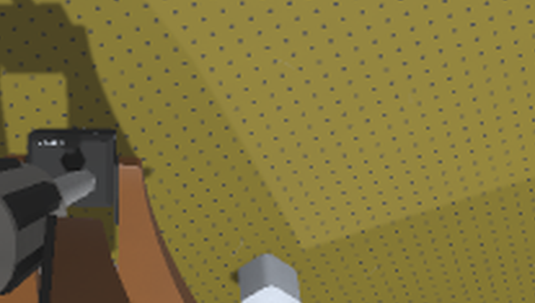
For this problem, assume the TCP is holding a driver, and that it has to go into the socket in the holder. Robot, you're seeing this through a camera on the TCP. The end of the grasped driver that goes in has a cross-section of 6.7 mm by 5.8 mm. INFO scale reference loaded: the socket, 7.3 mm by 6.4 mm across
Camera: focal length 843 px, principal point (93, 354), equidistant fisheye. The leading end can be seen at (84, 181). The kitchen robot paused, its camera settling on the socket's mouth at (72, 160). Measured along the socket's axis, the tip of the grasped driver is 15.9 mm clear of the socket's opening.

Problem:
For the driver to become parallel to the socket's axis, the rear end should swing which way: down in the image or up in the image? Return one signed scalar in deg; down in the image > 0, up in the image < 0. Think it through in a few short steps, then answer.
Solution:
Leading end at (84, 181)
50 mm back along its center line: (52, 196)
If it were straight, that would be at (68, 210)
The difference has a component of 13.9 px up in the image
At about 4.66 px/mm, that's 13.9 / 4.66 = 3.0 mm
Its rear end leans asin(3.0 / 50) = 3° that way, so its leading end points down in the image
Final answer: +3

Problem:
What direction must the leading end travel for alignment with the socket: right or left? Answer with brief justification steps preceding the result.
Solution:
Leading end at (84, 181), socket at (72, 160)
Gap along the axis ≈ 15.9 mm
Pushed straight in, it lands at (88, 174)
Its miss has a component of 15.6 px right
Scale that way ≈ 3.47 px/mm
Offset = 15.6 / 3.47 = 4.5 mm
Final answer: left

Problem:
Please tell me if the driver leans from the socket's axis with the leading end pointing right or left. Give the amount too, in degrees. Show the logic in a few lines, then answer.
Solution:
Leading end at (84, 181)
50 mm back along its center line: (52, 196)
If it were straight, that would be at (68, 210)
The difference has a component of 16.7 px left
At about 4.7 px/mm, that's 16.7 / 4.7 = 3.6 mm
Its rear end leans asin(3.6 / 50) = 4° that way, so its leading end points right
Final answer: right, 4 deg

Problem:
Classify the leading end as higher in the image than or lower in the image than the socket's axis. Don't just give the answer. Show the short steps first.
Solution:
Leading end at (84, 181), socket at (72, 160)
Gap along the axis ≈ 15.9 mm
Pushed straight in, it lands at (88, 174)
Its miss has a component of 14.3 px down in the image
Scale that way ≈ 3.44 px/mm
Offset = 14.3 / 3.44 = 4.2 mm
Final answer: lower

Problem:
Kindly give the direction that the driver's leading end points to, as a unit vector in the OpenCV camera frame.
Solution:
[0.13, -0.26, 0.96]

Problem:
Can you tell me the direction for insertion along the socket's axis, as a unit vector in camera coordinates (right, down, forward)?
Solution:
[0.06, -0.32, 0.94]
